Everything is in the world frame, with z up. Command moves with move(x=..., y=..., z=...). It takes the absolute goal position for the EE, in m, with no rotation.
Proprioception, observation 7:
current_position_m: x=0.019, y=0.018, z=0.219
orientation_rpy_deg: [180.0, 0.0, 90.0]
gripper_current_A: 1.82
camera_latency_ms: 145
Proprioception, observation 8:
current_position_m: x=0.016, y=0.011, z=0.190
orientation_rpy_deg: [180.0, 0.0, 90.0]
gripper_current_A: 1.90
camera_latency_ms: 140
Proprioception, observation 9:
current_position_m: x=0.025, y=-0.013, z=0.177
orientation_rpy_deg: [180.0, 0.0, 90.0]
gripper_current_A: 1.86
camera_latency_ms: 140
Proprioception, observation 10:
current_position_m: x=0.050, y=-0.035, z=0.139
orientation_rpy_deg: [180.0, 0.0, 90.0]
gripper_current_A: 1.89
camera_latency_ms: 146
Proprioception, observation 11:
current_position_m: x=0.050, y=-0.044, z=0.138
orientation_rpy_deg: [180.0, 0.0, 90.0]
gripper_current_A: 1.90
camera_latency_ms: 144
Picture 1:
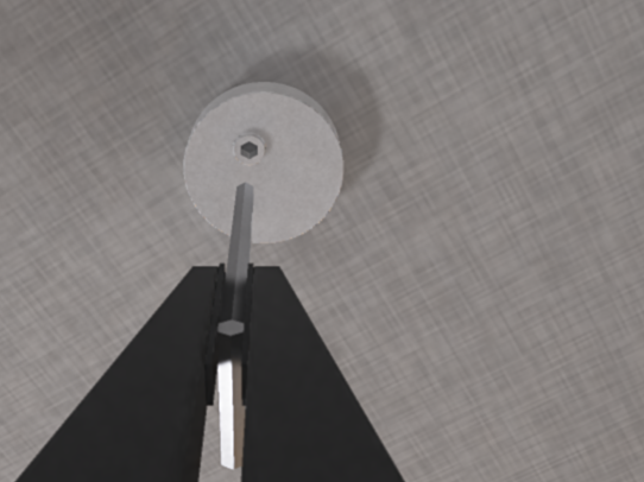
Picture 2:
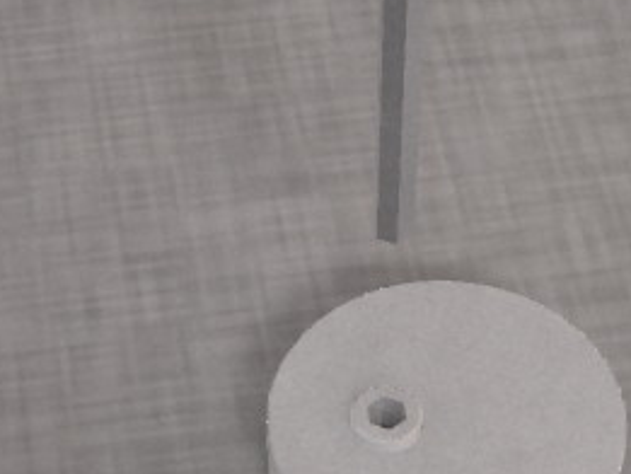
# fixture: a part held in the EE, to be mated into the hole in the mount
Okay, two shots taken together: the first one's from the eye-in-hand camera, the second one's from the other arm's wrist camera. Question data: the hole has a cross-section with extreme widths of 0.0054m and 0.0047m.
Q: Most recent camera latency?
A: 144 ms
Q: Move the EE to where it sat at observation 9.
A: move(x=0.025, y=-0.013, z=0.177)
